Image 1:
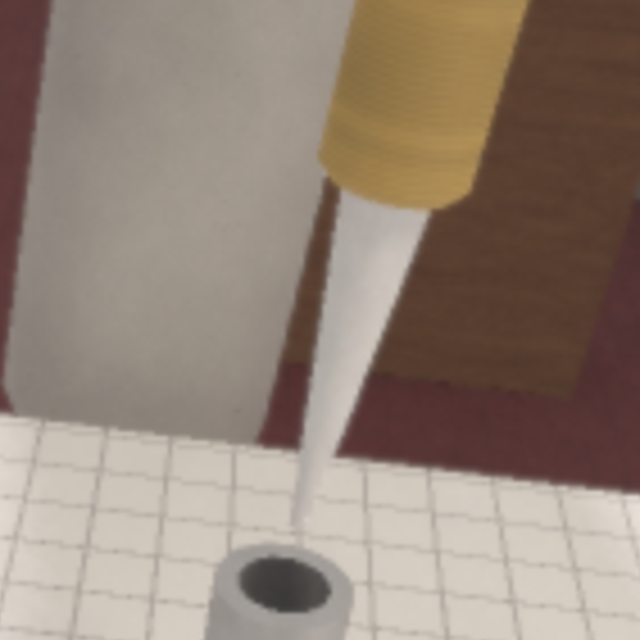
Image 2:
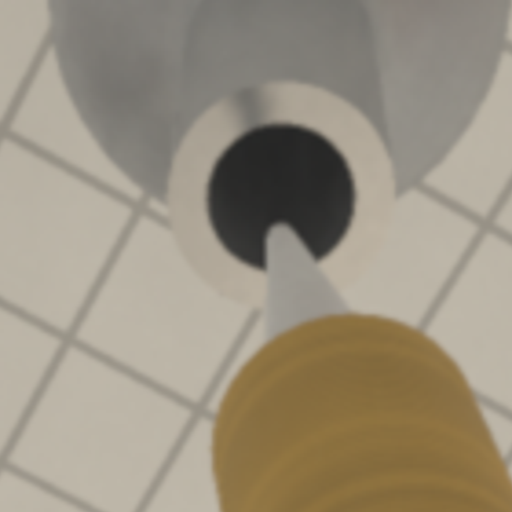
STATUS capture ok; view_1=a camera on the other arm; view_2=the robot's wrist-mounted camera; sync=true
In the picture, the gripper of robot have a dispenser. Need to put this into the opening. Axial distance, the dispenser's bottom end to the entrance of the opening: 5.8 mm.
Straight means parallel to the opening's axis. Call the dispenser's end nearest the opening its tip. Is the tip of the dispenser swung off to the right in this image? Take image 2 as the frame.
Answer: No.

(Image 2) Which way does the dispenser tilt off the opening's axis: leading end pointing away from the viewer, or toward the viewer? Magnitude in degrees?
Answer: 1° away

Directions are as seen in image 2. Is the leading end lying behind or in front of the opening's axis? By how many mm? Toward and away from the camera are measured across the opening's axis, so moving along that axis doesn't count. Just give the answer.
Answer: 0 mm

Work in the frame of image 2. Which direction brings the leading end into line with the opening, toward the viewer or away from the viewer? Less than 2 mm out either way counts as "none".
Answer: none
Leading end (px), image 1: (297, 524)
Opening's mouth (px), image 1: (284, 584)
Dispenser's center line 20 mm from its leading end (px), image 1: (364, 277)
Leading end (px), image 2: (281, 237)
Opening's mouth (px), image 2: (280, 199)
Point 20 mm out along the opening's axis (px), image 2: (282, 340)
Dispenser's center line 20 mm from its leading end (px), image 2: (325, 380)
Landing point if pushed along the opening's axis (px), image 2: (280, 201)
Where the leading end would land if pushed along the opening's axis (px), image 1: (284, 585)
